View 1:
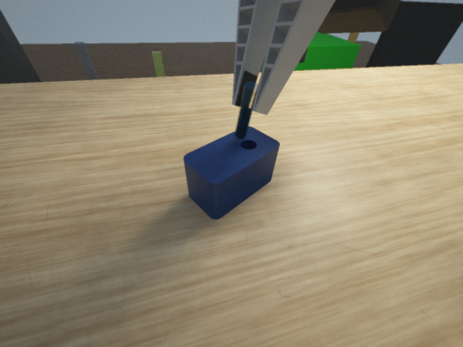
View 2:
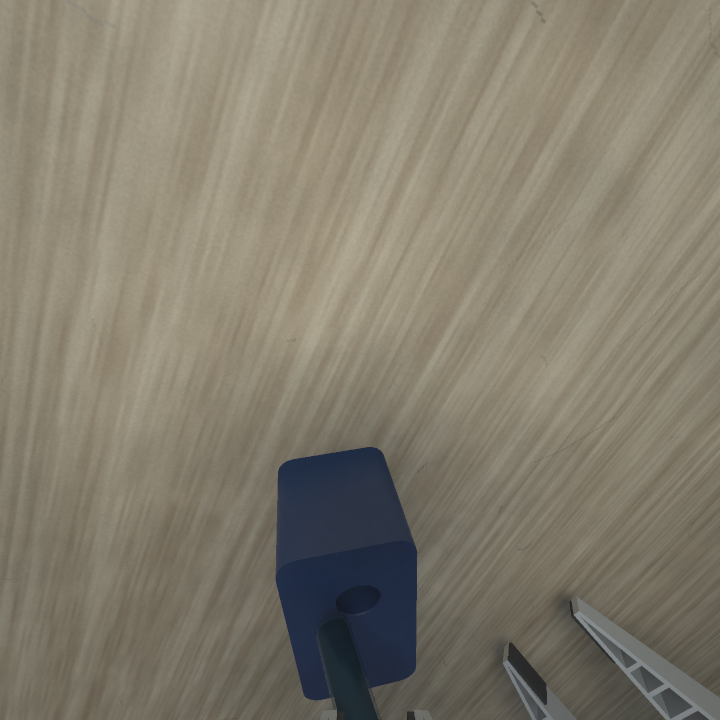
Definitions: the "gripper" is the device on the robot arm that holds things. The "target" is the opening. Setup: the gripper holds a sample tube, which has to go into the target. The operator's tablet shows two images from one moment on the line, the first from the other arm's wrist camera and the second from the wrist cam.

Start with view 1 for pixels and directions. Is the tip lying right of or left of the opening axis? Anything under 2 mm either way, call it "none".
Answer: left

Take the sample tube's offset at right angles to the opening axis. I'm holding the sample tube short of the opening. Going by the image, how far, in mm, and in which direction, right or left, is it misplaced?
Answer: 7.4 mm, left

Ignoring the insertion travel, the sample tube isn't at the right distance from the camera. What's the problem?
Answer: It's too far from the camera.

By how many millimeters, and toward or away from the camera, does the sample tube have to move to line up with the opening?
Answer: 4.6 mm toward the camera.

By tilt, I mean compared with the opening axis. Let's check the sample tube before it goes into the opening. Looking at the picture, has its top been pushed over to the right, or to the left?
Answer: Right

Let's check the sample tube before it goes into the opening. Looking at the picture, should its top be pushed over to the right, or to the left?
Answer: Left

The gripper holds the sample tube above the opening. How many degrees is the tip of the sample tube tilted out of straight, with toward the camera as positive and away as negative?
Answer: -9°

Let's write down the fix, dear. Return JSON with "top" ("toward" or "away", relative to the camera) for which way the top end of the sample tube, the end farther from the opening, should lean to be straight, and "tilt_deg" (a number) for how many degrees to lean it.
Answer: {"top": "away", "tilt_deg": 9}
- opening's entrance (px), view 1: [248, 144]
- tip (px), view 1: [240, 136]
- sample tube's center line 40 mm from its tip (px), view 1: [250, 90]
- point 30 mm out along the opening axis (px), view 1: [252, 109]
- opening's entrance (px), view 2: [358, 601]
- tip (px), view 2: [330, 624]
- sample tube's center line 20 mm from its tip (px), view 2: [355, 708]
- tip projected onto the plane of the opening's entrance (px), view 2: [329, 610]
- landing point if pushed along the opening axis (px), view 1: [239, 140]
